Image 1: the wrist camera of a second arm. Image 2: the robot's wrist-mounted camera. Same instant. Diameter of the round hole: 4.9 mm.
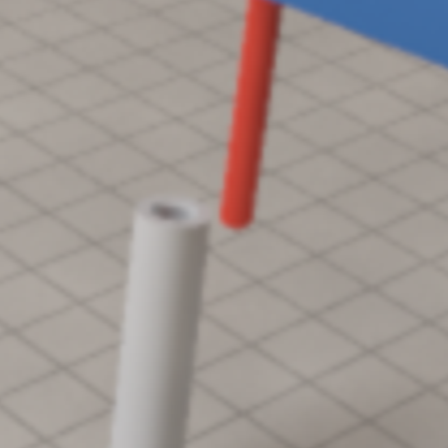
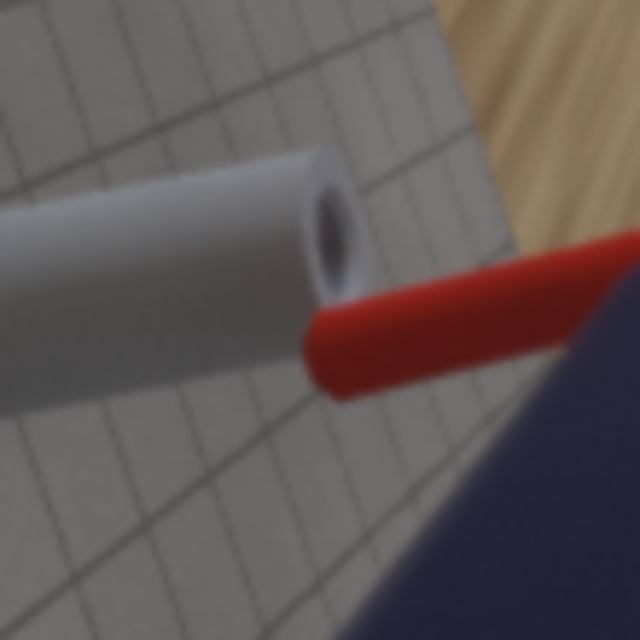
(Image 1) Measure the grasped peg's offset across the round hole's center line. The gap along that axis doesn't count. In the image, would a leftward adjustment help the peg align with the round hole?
Yes
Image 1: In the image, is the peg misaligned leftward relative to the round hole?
No
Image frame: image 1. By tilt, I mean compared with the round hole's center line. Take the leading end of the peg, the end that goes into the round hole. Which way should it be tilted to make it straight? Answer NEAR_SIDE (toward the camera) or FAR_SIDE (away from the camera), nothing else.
NEAR_SIDE
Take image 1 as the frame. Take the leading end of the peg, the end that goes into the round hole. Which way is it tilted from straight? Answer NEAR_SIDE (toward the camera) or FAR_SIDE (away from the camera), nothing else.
FAR_SIDE
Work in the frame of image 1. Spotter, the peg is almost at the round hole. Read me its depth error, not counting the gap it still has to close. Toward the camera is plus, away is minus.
+3 mm
